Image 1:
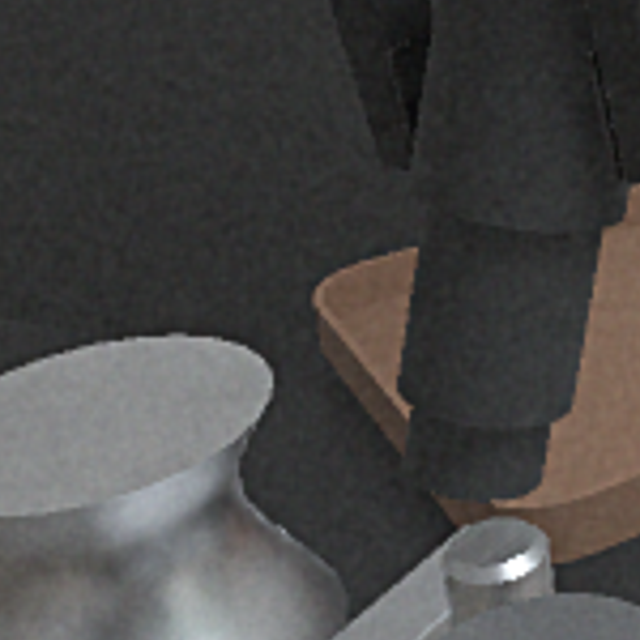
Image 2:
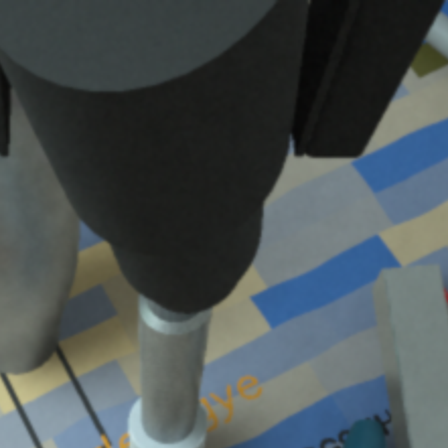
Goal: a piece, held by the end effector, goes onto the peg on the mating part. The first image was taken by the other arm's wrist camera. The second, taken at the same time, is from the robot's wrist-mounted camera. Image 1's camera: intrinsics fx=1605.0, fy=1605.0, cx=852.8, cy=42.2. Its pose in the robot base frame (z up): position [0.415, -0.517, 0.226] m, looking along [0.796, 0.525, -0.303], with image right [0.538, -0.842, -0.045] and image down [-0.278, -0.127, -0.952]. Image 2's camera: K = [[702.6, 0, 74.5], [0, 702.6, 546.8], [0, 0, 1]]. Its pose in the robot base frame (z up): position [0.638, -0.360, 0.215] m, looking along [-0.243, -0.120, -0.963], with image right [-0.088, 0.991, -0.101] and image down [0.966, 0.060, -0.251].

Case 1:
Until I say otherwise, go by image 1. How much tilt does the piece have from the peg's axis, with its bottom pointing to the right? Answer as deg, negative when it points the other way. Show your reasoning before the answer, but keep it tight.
Bottom at (472, 471)
50 mm back along its center line: (528, 136)
If it were straight, that would be at (429, 148)
The difference has a component of 101.2 px to the right
At about 7.49 px/mm, that's 101.2 / 7.49 = 13.5 mm
Its top leans asin(13.5 / 50) = 16° that way, so its bottom points to the left
Answer: -16

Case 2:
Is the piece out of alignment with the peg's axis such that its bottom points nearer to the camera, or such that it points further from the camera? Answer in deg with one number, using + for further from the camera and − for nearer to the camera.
-6

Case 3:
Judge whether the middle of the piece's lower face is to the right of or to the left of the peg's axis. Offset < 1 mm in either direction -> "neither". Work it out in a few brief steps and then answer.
Bottom at (472, 471), peg at (493, 541)
Gap along the axis ≈ 11.1 mm
Pushed straight on, it lands at (481, 537)
Its miss has a component of 11.9 px to the left
Scale that way ≈ 7.12 px/mm
Offset = 11.9 / 7.12 = 1.7 mm
Answer: Left

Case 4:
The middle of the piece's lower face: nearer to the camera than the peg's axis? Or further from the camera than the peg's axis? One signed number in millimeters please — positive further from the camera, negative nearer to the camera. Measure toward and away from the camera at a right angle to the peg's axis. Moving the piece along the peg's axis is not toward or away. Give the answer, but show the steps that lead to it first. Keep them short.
Image 1: bottom at (472, 471), peg at (493, 541)
Image 2: bottom at (190, 260), peg at (176, 296)
Let g be the gap along the axis, d the offset away from image 1's camera, and s the offset to the right in image 1
s ≈ -1.7 mm
In image 1 it looks 10.1 mm out along the axis: 0.84 g + 0.55 d = 10.1
In image 2 it looks 6.4 mm out along the axis: 0.56 g - 0.54 d - 0.63 s = 6.4
Solving: g = 11.0 mm, d = 1.5 mm
Answer: 1.5
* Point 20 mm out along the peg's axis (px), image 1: (478, 420)
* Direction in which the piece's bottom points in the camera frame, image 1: [-0.19, 0.97, 0.13]
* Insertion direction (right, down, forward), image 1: [0.05, 0.95, 0.30]
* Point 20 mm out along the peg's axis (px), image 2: (180, 228)
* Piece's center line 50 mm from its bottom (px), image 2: (163, 95)
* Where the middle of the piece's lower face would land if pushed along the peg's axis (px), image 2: (187, 295)

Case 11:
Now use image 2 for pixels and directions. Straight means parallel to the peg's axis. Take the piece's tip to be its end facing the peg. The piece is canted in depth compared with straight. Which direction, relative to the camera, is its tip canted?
Away from the camera

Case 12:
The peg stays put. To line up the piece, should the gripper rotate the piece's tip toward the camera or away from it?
Rotate the tip 16° toward the camera.
